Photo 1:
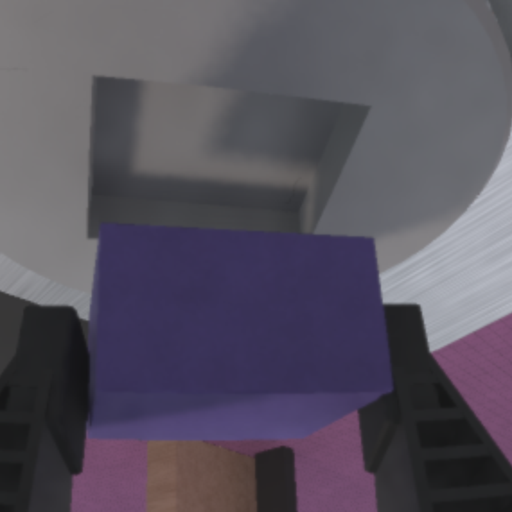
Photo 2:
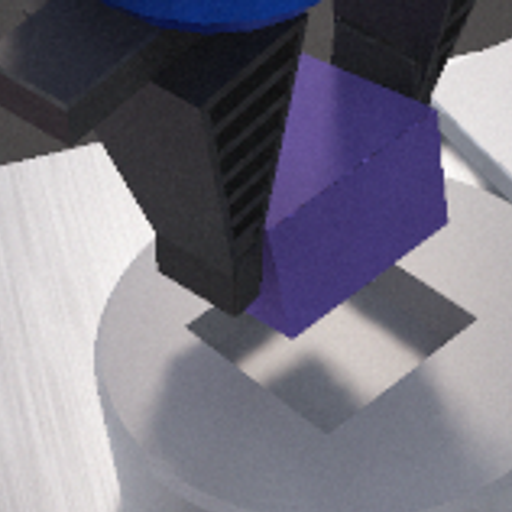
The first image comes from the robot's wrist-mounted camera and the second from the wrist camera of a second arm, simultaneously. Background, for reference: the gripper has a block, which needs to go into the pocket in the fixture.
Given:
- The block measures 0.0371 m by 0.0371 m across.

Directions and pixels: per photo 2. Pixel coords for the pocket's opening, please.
(329,322)

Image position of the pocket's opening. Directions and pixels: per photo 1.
(213,178)

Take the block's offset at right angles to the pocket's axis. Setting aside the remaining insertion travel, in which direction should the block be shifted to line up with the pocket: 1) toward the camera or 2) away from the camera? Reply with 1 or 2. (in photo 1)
1

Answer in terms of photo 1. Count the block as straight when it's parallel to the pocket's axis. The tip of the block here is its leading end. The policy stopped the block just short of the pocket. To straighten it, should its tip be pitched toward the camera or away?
Its tip should be pitched away from the camera.

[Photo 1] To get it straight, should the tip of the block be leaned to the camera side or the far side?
Lean it 10° to the far side.

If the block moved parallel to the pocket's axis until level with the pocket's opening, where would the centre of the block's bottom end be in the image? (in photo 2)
(305,310)

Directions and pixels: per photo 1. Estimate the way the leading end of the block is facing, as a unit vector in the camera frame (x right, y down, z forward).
[-0.05, -0.89, 0.45]

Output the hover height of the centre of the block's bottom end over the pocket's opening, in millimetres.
15

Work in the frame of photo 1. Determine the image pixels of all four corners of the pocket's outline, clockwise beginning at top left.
(92,75), (371,106), (302,255), (86,238)

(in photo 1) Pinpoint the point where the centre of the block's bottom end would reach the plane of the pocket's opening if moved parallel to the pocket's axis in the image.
(213,200)

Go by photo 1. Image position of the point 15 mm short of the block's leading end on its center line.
(218,375)

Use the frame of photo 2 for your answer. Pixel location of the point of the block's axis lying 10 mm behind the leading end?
(293,196)

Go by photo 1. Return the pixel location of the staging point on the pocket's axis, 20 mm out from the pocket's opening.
(215,287)

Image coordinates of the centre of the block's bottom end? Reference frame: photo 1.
(215,280)

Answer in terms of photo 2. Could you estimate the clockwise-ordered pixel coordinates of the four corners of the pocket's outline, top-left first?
(183,326), (331,221), (478,318), (327,435)

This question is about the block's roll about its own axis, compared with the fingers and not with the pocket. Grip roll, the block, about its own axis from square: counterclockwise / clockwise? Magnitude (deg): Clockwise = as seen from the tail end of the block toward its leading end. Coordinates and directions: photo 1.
12 degrees clockwise

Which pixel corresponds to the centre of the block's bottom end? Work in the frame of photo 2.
(303,244)

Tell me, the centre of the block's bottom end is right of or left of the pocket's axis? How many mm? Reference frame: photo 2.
5 mm left

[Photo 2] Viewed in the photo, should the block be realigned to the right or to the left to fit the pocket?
Right
